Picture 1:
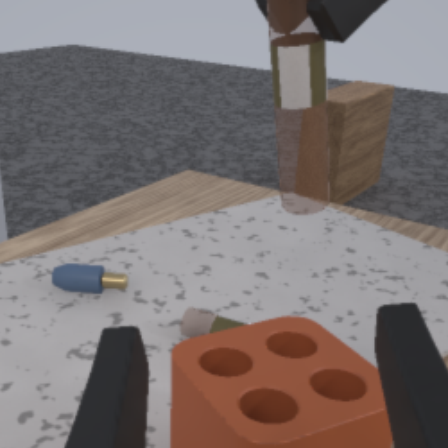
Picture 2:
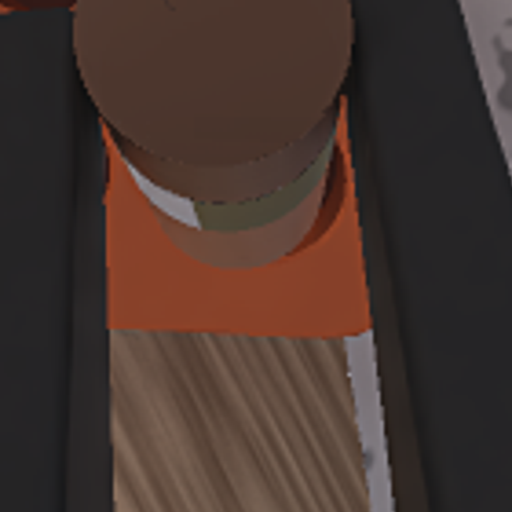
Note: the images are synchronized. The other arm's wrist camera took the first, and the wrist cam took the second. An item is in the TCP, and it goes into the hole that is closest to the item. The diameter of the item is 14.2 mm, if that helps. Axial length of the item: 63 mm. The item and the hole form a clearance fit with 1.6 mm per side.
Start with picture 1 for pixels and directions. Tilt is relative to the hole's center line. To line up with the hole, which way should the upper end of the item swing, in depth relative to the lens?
Away from the lens
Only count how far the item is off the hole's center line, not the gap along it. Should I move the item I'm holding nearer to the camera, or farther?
I should move it farther.
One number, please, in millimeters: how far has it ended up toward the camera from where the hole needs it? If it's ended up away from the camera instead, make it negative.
+3.7 mm
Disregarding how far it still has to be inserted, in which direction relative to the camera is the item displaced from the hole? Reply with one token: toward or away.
toward
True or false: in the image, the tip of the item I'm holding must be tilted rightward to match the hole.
False
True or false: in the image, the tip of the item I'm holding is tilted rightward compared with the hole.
True
